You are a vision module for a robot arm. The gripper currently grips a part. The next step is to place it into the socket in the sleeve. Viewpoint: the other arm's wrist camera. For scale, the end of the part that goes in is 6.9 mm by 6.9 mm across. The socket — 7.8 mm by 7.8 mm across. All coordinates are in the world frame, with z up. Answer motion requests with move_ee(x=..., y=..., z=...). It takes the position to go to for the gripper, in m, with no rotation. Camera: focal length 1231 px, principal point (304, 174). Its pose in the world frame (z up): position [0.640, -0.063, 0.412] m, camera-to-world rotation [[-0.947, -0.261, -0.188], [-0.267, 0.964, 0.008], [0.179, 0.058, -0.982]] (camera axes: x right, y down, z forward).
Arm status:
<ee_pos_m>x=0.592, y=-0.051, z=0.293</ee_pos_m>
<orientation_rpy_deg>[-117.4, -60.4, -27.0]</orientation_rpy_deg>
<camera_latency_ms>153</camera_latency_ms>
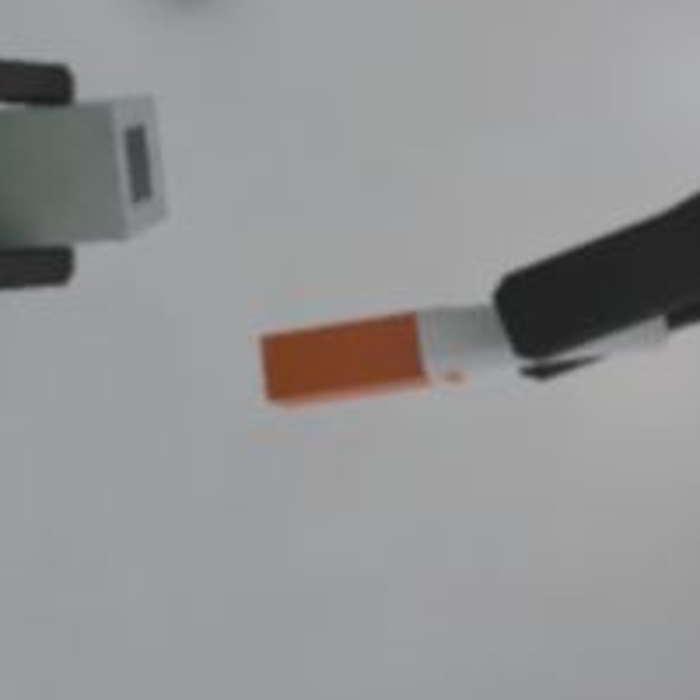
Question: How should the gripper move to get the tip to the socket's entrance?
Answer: move_ee(x=0.611, y=-0.069, z=0.291)
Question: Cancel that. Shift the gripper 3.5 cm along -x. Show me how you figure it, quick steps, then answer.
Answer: Now at x=0.592, y=-0.051, z=0.293
Move by x=-0.035, y=0.000, z=0.000
x: 0.592 - 0.035 = 0.557
y: -0.051 + 0.000 = -0.051
z: 0.293 + 0.000 = 0.293
Answer: move_ee(x=0.557, y=-0.051, z=0.293)
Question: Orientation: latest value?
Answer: [-117.4, -60.4, -27.0]
